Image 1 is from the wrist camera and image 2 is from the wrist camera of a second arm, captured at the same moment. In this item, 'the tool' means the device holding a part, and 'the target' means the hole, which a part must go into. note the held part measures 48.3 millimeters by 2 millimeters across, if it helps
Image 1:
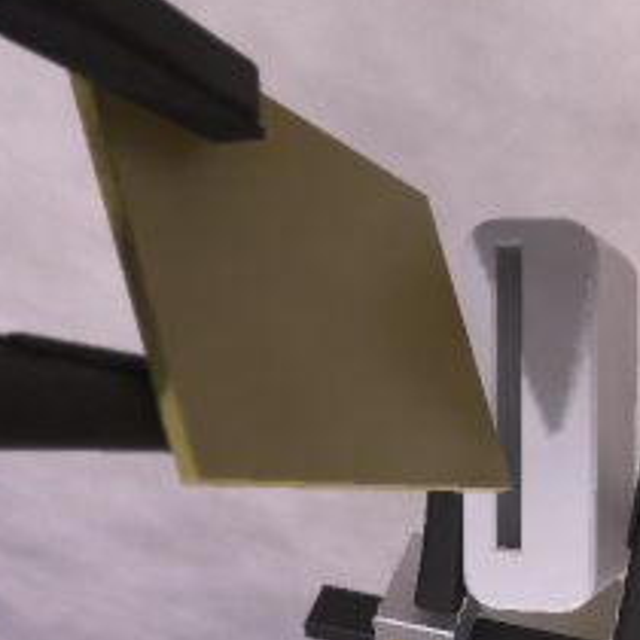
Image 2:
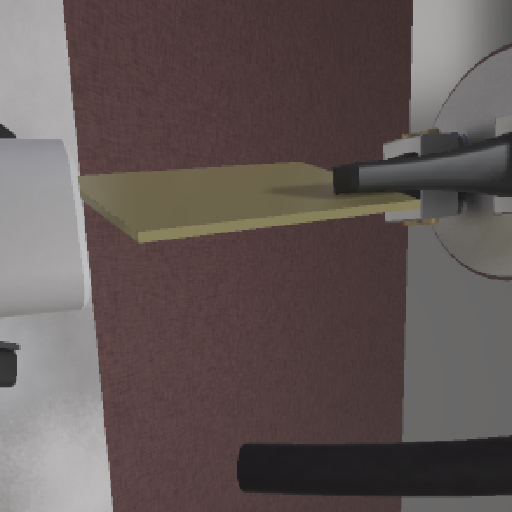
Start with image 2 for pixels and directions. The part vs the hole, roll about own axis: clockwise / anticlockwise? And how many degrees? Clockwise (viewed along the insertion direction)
Anticlockwise, 19°
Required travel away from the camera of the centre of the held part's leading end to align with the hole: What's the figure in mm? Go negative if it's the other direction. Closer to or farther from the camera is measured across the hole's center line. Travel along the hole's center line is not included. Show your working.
Image 2: leading end at (93, 205), hole at (49, 220)
Image 1: leading end at (464, 343), hole at (507, 398)
Let g be the gap along the axis, d the offset away from image 2's camera, and s the offset downward in image 2
s ≈ -2.7 mm
In image 2 it looks 9.2 mm out along the axis: 0.99 g - 0.12 d = 9.2
In image 1 it looks -8.5 mm across the axis (down is positive): -1.0 d - 0.09 s = -8.5
Solving: g = 10.4 mm, d = 8.7 mm
Final answer: -8.7
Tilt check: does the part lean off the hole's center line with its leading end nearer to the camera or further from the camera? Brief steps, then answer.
Leading end at (93, 205)
50 mm back along its center line: (290, 188)
If it were straight, that would be at (300, 200)
The difference has a component of 9.8 px further from the camera
At about 2.06 px/mm, that's 9.8 / 2.06 = 4.8 mm
Its rear end leans asin(4.8 / 50) = 6° that way, so its leading end points nearer to the camera
Final answer: Nearer
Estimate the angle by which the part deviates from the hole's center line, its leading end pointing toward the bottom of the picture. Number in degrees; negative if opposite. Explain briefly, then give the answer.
Leading end at (93, 205)
50 mm back along its center line: (290, 188)
If it were straight, that would be at (300, 200)
The difference has a component of 13.4 px toward the top of the picture
At about 4.32 px/mm, that's 13.4 / 4.32 = 3.1 mm
Its rear end leans asin(3.1 / 50) = 4° that way, so its leading end points toward the bottom of the picture
Final answer: 4
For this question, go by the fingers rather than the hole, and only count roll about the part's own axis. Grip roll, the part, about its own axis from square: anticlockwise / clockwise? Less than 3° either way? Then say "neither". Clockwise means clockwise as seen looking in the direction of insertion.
Anticlockwise
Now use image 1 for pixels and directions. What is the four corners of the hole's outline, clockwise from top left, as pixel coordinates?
(494, 244), (519, 244), (519, 548), (495, 547)
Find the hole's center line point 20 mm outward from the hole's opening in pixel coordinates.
(463, 397)
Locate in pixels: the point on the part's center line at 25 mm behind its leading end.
(382, 314)
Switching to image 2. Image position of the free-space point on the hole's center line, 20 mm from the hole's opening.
(151, 217)
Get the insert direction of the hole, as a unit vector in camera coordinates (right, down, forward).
[-0.91, 0.15, -0.38]
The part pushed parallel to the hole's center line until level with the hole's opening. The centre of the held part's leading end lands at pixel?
(42, 206)
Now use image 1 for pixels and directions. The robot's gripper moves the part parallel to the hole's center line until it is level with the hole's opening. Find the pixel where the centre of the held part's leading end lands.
(487, 347)
